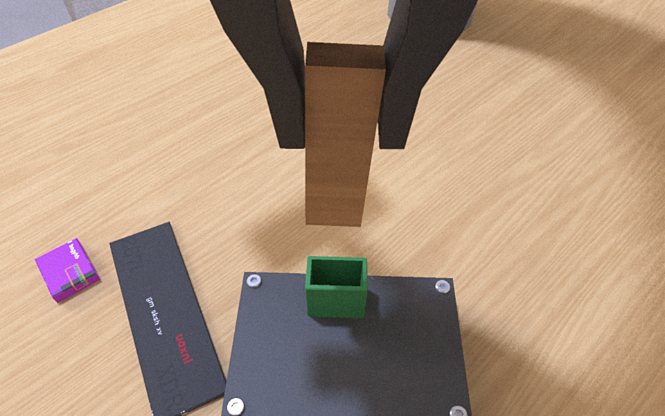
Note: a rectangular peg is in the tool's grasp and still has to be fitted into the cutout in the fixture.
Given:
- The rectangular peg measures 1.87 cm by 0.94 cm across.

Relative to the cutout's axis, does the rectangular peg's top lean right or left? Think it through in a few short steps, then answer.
Tip at (333, 214)
50 mm back along its center line: (342, 100)
If it were straight, that would be at (335, 99)
The difference has a component of 6.7 px right
At about 3.83 px/mm, that's 6.7 / 3.83 = 1.7 mm
Its top leans asin(1.7 / 50) = 2° that way, so its tip points left
Answer: Right
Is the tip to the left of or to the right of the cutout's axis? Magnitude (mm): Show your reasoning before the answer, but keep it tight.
Tip at (333, 214), cutout at (336, 272)
Gap along the axis ≈ 39.8 mm
Pushed straight in, it lands at (332, 273)
Its miss has a component of 4.5 px left
Scale that way ≈ 2.45 px/mm
Offset = 4.5 / 2.45 = 1.8 mm
Answer: 1.8 mm left
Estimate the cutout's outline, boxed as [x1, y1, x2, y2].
[309, 259, 363, 286]
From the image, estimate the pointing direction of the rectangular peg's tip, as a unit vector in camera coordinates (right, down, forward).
[-0.04, 0.60, 0.80]
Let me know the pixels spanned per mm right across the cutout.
2.4
